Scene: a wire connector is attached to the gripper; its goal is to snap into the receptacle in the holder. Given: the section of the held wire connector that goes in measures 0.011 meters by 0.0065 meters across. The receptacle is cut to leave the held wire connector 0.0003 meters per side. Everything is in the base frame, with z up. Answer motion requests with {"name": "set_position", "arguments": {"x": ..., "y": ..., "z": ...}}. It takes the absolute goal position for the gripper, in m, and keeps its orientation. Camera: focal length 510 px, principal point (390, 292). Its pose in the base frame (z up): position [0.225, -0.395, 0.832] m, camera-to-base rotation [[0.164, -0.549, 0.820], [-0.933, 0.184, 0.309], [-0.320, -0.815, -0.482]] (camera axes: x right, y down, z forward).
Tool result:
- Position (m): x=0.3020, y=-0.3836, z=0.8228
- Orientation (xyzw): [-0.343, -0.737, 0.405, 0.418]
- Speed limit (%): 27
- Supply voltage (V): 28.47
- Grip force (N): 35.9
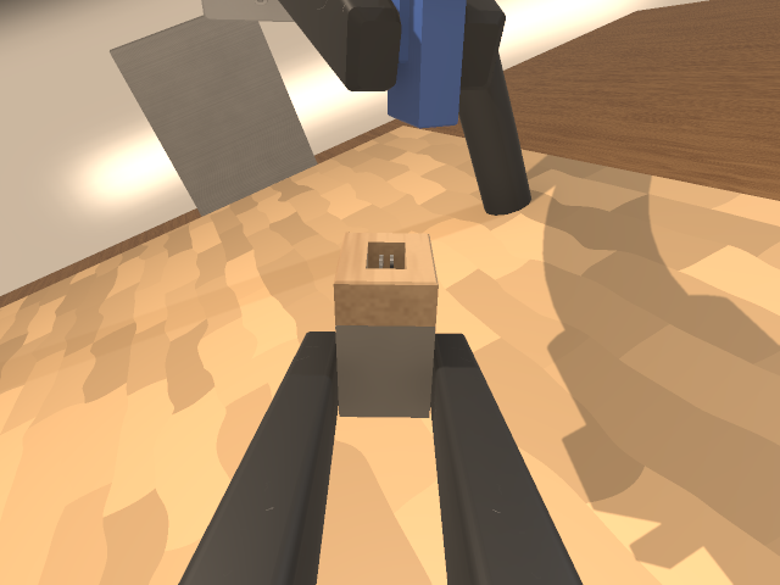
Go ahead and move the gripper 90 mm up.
{"name": "set_position", "arguments": {"x": 0.3020, "y": -0.3836, "z": 0.9128}}

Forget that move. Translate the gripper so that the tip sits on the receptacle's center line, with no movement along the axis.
{"name": "set_position", "arguments": {"x": 0.3042, "y": -0.3783, "z": 0.8244}}
